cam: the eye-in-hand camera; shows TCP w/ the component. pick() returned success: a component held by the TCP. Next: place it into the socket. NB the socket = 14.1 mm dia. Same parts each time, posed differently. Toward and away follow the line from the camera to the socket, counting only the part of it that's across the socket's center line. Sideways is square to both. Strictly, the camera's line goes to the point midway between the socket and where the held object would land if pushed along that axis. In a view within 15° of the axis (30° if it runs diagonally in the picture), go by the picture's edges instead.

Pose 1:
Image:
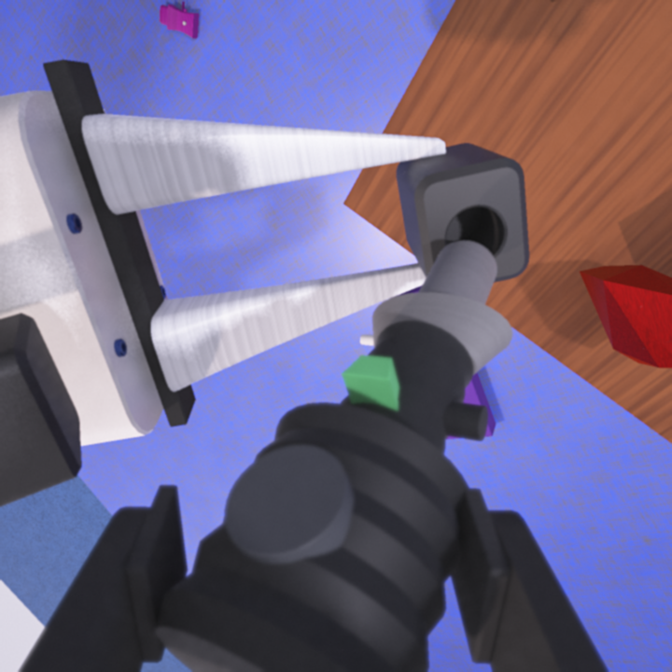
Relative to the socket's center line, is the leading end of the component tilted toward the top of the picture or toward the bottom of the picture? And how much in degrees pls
up, 18°
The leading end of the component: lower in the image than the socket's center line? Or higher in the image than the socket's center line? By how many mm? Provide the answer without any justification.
lower, 4.3 mm
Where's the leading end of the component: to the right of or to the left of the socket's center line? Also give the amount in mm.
left, 4.0 mm
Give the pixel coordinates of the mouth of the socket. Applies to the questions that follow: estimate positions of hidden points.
(476, 236)
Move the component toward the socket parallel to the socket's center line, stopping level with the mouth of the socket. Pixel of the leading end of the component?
(458, 253)
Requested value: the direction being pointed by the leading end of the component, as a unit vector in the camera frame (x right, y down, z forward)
[0.42, -0.64, 0.65]

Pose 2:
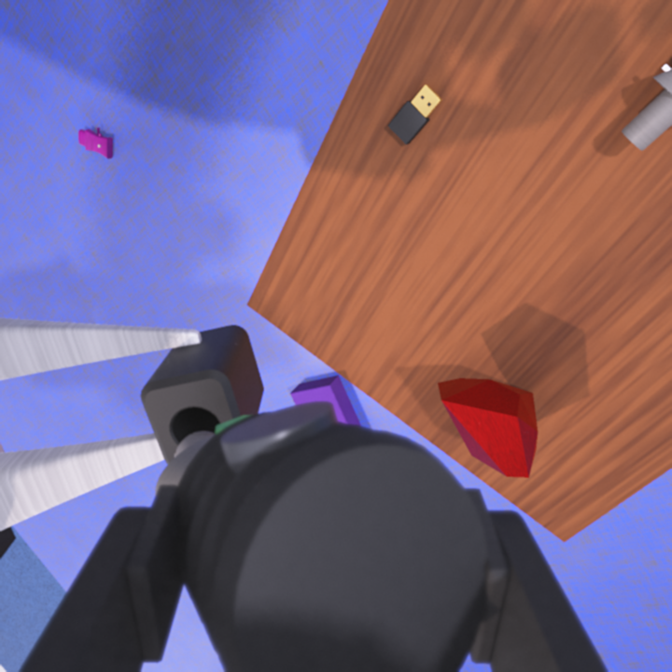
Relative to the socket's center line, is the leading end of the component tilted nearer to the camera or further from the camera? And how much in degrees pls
further, 31°
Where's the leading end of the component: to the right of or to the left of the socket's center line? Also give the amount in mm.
right, 4.1 mm
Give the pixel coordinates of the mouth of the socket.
(196, 429)
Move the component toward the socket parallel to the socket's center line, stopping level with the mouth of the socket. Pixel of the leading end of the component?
(211, 430)
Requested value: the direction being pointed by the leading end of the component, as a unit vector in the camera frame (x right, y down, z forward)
[-0.43, 0.05, 0.90]

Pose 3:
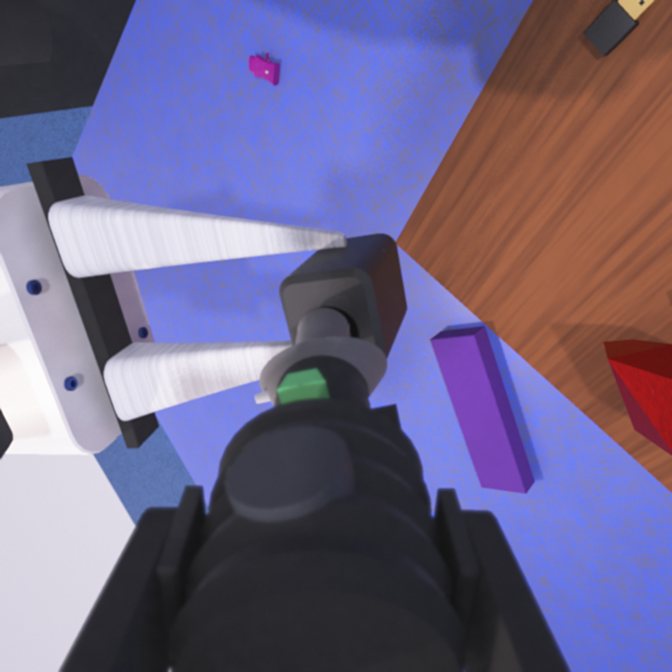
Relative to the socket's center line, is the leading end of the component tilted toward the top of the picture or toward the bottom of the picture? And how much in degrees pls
0°
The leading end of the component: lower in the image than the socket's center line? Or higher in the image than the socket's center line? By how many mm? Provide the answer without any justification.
higher, 1.2 mm
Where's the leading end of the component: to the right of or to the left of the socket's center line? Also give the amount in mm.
left, 1.7 mm
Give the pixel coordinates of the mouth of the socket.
(331, 333)
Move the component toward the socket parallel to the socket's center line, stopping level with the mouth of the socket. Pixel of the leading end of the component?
(325, 328)
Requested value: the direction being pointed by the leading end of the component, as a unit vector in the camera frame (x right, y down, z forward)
[-0.01, -0.42, 0.91]

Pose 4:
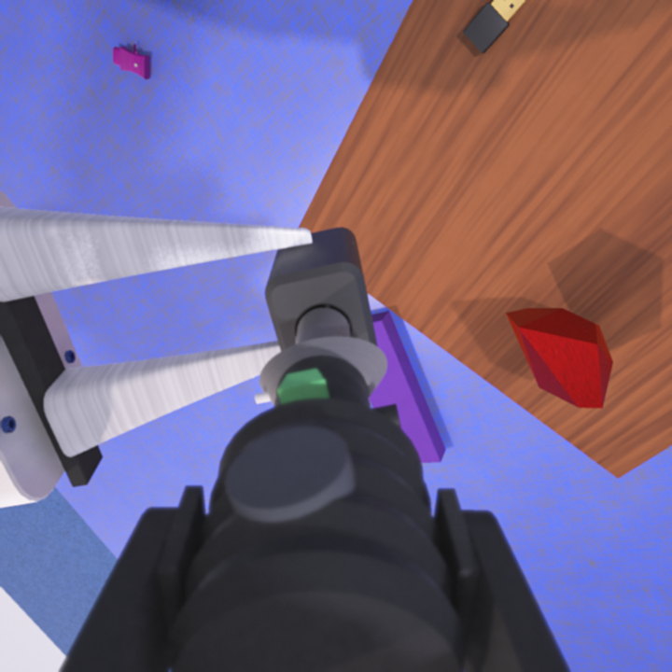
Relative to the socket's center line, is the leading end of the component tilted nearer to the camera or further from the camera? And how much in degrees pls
0°
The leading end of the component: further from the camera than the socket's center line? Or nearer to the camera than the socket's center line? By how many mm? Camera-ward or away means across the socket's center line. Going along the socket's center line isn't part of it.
0.0 mm
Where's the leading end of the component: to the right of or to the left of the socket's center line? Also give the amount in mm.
0.0 mm
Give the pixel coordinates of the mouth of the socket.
(323, 330)
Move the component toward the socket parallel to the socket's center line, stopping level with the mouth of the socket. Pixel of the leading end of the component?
(323, 330)
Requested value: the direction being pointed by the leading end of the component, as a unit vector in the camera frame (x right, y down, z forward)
[-0.01, -0.42, 0.91]

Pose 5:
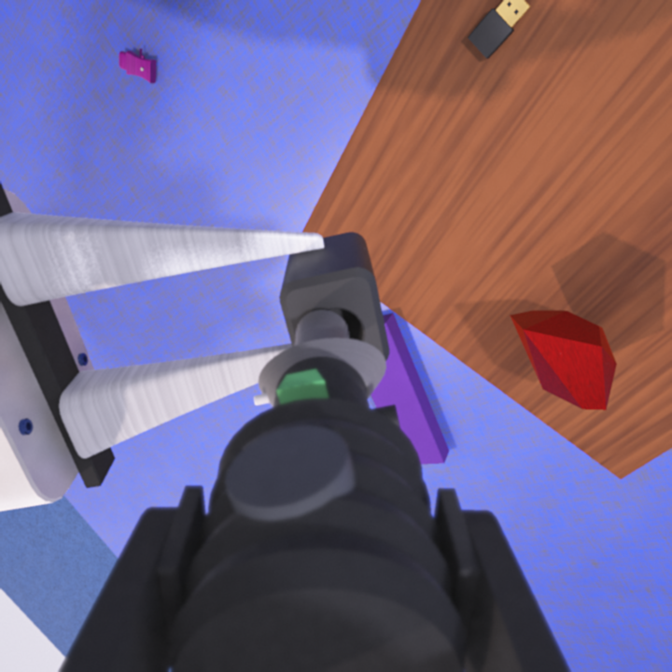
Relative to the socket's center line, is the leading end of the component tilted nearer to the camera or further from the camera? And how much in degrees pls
0°
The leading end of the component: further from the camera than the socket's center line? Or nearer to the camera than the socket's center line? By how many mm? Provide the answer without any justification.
nearer, 1.4 mm
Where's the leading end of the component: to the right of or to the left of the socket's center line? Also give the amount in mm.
left, 3.9 mm
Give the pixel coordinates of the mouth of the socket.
(337, 333)
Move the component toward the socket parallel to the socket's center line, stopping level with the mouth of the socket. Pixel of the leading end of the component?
(322, 329)
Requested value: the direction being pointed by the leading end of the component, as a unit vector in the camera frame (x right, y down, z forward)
[-0.02, -0.41, 0.91]

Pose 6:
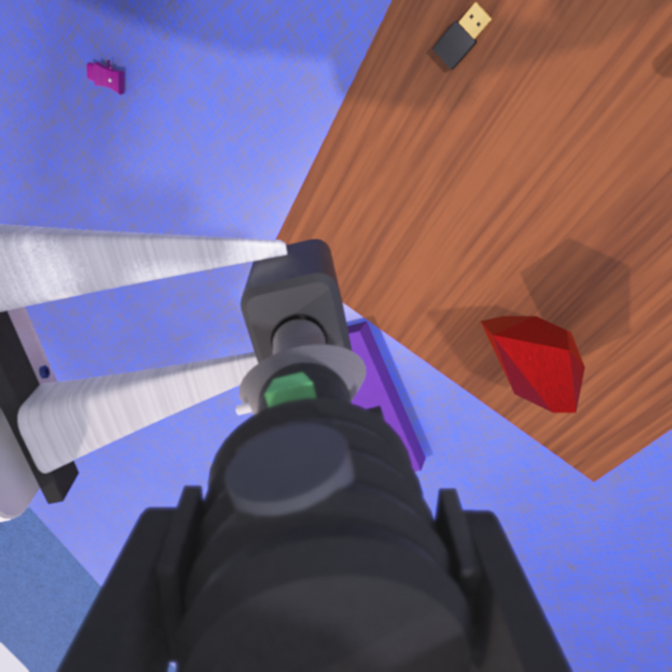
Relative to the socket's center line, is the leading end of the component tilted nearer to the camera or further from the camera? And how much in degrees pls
further, 1°
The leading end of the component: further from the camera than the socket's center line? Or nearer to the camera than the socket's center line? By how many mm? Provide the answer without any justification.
further, 0.1 mm
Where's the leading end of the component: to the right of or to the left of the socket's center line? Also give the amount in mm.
left, 0.1 mm
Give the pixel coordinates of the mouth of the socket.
(299, 340)
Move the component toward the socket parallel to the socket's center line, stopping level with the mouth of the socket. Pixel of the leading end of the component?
(299, 340)
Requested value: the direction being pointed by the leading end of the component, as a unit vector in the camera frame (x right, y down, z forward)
[-0.10, -0.38, 0.92]

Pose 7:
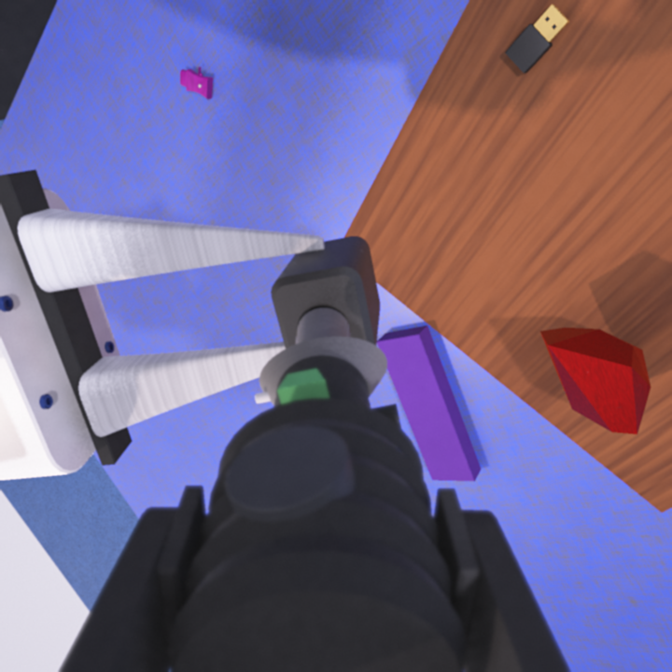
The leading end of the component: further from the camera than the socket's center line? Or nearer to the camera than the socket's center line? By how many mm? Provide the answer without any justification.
nearer, 3.5 mm
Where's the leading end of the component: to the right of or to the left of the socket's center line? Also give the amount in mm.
0.0 mm
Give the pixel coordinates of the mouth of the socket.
(324, 329)
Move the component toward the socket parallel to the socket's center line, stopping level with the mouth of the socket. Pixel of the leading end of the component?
(328, 318)
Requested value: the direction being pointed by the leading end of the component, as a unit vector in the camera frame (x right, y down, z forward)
[-0.01, -0.42, 0.91]

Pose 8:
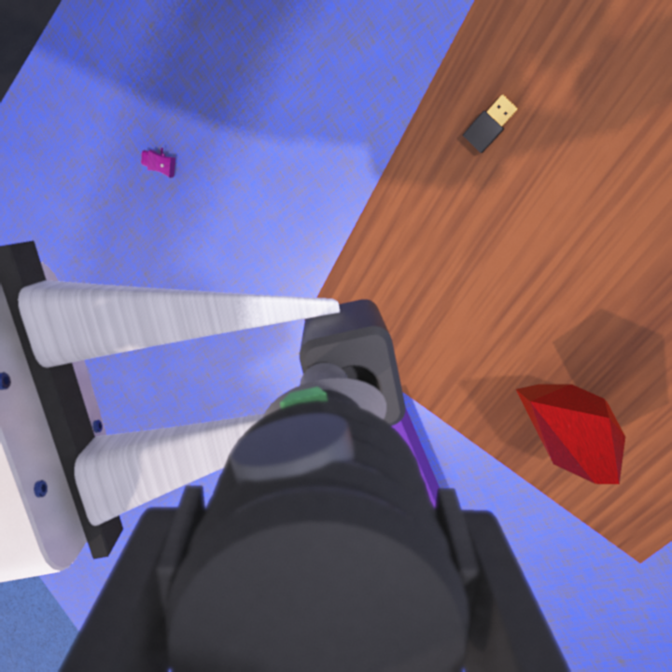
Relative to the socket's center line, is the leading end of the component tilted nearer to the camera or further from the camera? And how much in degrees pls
further, 3°
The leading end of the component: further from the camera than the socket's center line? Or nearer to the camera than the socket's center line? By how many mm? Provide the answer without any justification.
nearer, 2.5 mm
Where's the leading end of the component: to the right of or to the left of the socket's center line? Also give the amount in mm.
left, 8.1 mm
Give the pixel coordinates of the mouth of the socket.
(354, 390)
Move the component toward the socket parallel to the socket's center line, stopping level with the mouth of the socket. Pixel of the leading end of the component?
(324, 384)
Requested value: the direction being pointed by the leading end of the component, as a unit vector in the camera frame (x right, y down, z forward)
[-0.01, -0.21, 0.98]
